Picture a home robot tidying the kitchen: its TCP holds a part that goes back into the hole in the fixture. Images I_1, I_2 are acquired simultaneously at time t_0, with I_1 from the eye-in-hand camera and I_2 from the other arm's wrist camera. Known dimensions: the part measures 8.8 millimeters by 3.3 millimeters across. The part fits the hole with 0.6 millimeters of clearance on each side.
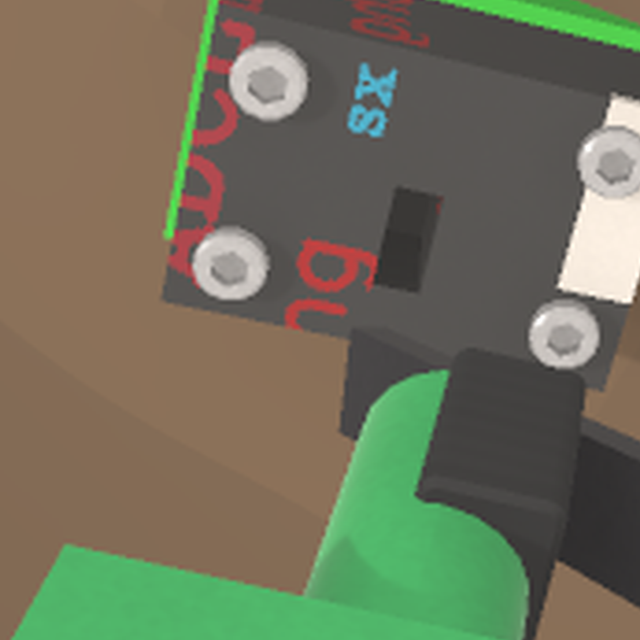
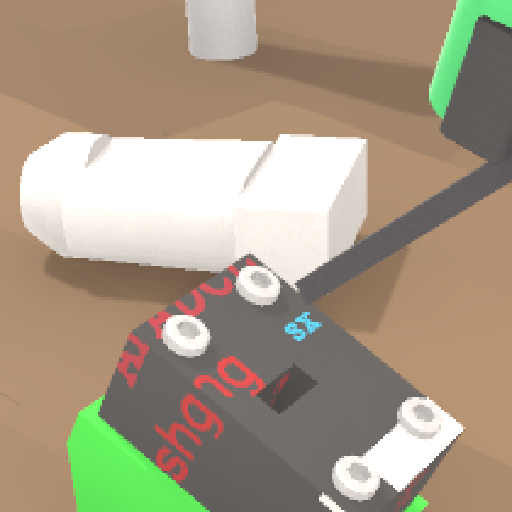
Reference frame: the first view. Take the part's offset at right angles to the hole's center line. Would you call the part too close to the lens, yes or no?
No
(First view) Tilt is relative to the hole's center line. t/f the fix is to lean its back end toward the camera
false
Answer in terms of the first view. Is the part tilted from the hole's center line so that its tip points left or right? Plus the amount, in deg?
left, 26 deg
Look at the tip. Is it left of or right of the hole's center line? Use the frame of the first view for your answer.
left
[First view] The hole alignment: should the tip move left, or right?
right
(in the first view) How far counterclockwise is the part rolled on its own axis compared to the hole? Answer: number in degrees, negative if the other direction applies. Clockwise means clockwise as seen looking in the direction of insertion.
2
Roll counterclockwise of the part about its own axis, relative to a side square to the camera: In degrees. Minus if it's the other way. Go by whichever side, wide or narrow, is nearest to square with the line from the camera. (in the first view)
24
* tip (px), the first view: (363, 380)
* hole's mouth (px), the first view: (407, 240)
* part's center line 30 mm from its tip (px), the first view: (548, 475)
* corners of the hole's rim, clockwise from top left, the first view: (395, 186), (444, 197), (419, 294), (371, 283)
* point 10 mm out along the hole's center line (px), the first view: (405, 286)
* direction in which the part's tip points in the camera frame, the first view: [-0.56, -0.19, 0.81]
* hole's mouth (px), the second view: (287, 388)
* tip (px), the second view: (312, 286)
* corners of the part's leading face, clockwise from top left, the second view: (294, 283), (317, 267), (330, 288), (307, 305)
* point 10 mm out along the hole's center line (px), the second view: (312, 341)
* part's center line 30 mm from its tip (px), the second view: (509, 165)
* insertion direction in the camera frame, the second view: [-0.36, 0.58, 0.73]
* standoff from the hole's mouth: 21.0 mm
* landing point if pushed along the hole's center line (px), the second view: (257, 391)
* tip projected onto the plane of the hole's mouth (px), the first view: (372, 275)
